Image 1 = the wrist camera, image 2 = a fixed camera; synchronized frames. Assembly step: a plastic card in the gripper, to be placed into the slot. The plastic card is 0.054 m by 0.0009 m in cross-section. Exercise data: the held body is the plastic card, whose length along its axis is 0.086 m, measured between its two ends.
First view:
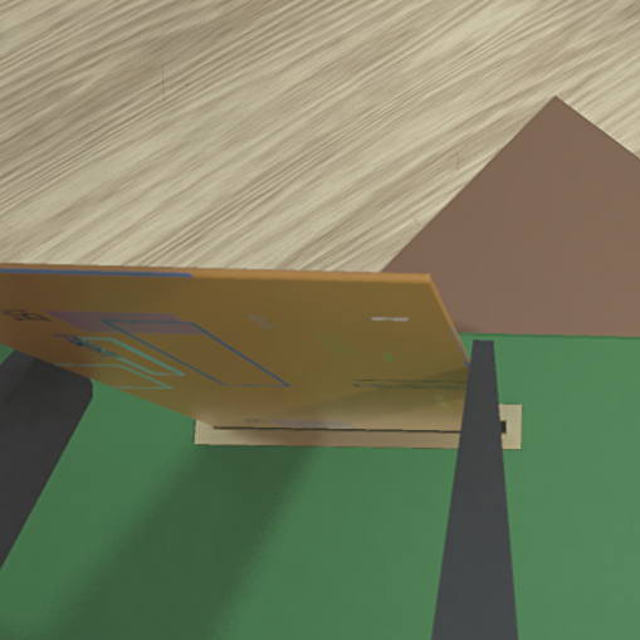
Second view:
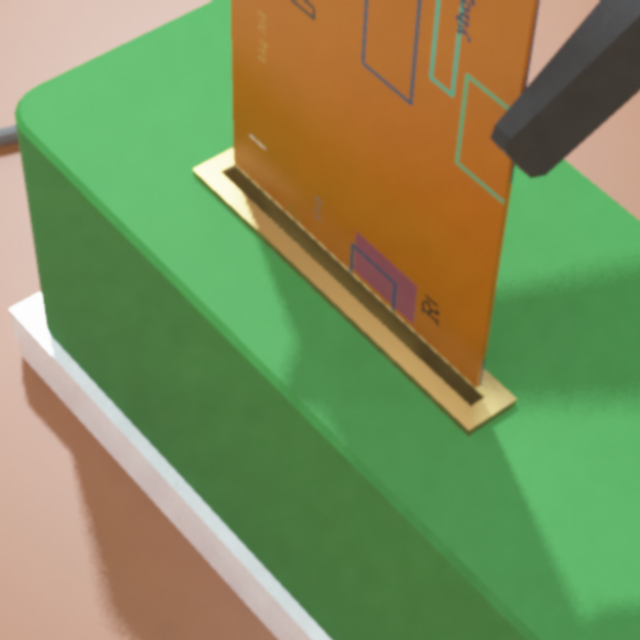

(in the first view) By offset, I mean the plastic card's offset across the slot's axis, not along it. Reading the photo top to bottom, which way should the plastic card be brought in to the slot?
Toward the top

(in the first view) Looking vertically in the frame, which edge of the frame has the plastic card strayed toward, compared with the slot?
The bottom edge

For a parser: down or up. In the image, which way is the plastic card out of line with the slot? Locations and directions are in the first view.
down
